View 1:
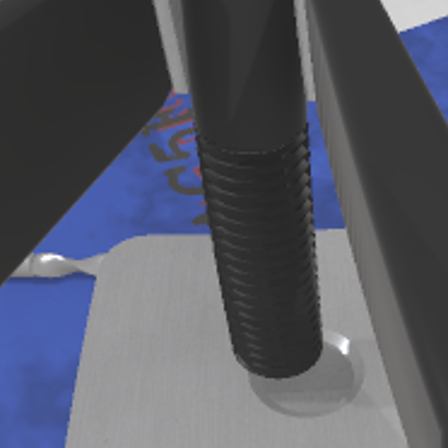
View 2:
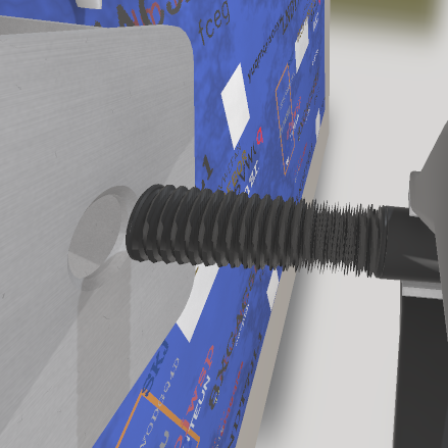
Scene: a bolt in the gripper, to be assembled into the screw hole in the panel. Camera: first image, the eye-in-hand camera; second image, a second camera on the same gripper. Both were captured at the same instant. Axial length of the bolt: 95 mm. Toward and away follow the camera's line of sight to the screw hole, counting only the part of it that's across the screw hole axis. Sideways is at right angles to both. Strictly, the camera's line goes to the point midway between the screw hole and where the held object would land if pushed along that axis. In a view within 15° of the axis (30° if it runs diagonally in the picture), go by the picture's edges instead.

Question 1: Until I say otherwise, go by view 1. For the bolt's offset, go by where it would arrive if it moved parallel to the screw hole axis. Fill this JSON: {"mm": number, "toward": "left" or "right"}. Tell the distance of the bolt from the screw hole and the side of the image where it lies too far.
{"mm": 4.0, "toward": "left"}

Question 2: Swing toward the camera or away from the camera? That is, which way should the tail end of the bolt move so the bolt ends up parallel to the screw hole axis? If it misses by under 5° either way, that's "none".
none

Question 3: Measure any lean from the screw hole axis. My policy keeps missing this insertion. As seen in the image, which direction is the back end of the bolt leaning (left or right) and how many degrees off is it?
Right, 2 degrees

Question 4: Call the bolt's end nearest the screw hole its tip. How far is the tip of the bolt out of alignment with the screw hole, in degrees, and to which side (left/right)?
2 degrees, left
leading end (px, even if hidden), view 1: x=278, y=346
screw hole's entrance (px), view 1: x=306, y=370
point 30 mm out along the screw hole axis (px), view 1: x=287, y=266
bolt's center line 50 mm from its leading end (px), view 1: x=250, y=116
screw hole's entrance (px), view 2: x=108, y=235
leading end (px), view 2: x=146, y=220
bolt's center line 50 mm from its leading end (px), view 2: x=382, y=241
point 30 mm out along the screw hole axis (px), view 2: x=253, y=248
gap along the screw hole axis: 7.6 mm
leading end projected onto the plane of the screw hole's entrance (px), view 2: x=108, y=217
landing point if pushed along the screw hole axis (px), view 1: x=283, y=369

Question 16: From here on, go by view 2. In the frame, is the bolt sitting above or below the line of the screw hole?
Above

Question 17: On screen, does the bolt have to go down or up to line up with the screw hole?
Down

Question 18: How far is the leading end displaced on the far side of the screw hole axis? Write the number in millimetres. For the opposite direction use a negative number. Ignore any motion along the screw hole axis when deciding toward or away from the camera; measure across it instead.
-1.9

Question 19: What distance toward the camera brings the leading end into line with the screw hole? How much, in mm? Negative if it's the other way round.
-1.9
